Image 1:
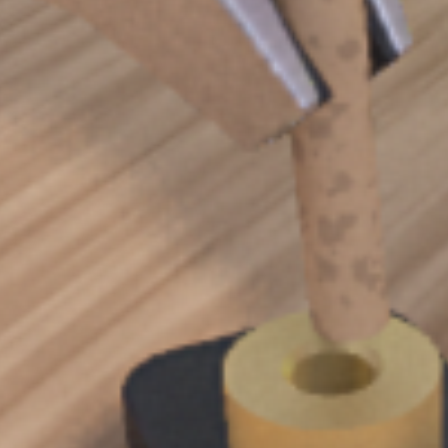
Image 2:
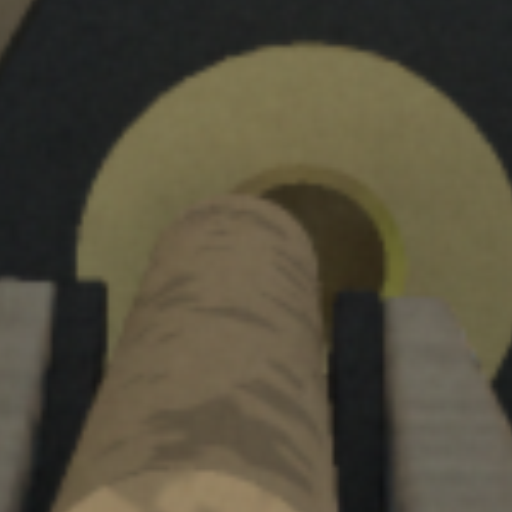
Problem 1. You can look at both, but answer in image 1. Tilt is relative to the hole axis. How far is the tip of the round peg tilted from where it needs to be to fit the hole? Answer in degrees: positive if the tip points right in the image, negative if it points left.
+3°
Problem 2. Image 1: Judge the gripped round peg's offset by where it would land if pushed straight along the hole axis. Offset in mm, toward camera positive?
-2.7 mm
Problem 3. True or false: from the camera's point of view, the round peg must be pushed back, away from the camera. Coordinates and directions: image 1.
False
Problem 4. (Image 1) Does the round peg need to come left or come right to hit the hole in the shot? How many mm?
Left, 2.3 mm
